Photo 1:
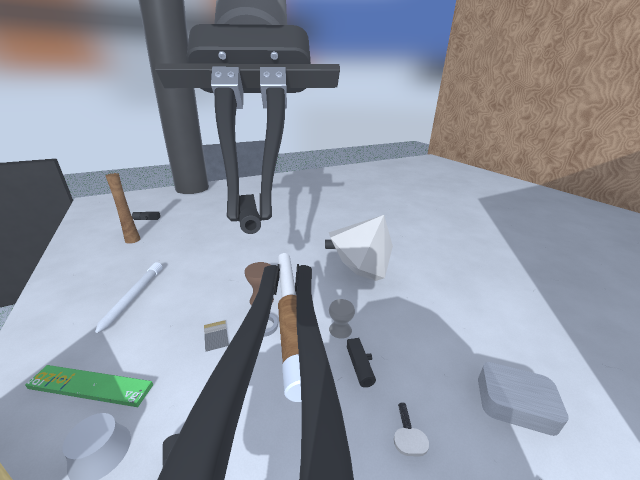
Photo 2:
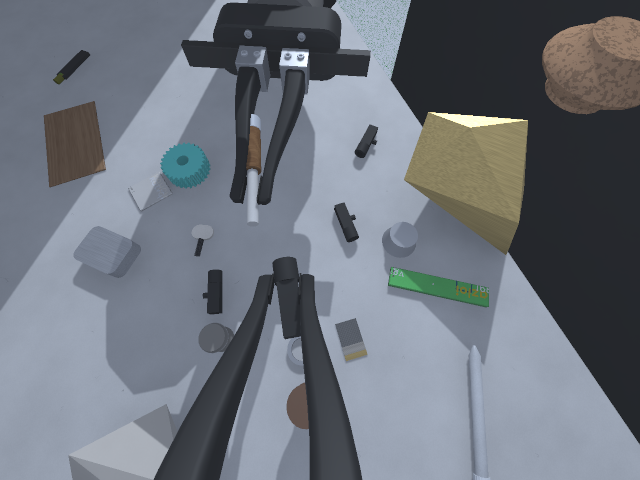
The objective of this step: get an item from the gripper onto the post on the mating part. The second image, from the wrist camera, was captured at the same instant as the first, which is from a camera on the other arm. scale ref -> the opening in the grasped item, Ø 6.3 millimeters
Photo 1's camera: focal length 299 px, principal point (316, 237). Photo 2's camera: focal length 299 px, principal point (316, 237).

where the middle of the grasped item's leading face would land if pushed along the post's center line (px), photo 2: (282, 215)
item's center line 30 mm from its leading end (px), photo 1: (247, 203)
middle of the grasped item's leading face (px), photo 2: (284, 261)

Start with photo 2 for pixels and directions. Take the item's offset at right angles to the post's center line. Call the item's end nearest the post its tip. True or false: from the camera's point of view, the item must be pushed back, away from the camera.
True
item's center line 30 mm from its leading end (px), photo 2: (293, 326)
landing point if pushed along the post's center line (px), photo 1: (249, 248)
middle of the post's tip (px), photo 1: (284, 258)
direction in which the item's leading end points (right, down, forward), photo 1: [0.25, 0.49, -0.83]
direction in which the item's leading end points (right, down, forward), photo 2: [-0.18, -0.90, 0.39]
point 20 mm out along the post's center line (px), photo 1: (281, 238)
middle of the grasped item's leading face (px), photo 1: (250, 225)
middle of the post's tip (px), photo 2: (252, 224)
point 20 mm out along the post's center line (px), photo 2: (252, 260)
